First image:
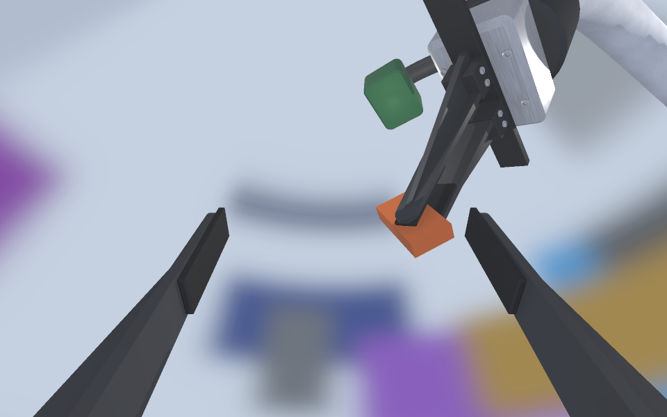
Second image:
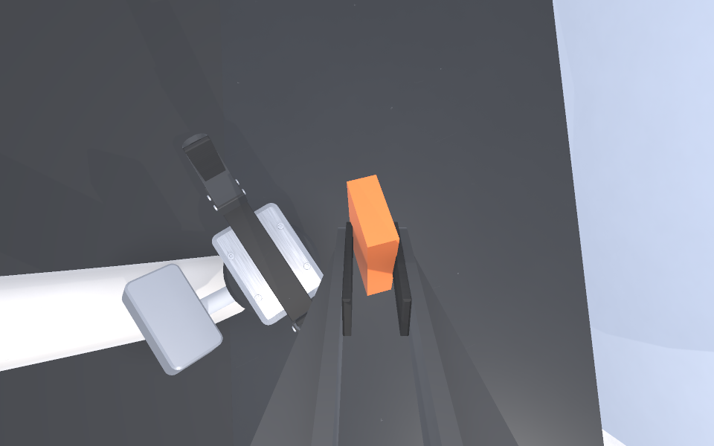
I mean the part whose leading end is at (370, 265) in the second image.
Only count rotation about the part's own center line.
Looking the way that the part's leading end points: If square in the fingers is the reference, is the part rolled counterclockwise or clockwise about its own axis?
Counterclockwise
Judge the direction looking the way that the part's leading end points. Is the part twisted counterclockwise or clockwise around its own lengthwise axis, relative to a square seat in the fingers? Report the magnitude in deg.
Counterclockwise, 16°
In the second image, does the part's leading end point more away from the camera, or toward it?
Away
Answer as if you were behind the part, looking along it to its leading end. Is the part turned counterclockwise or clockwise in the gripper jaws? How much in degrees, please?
Counterclockwise, 16°
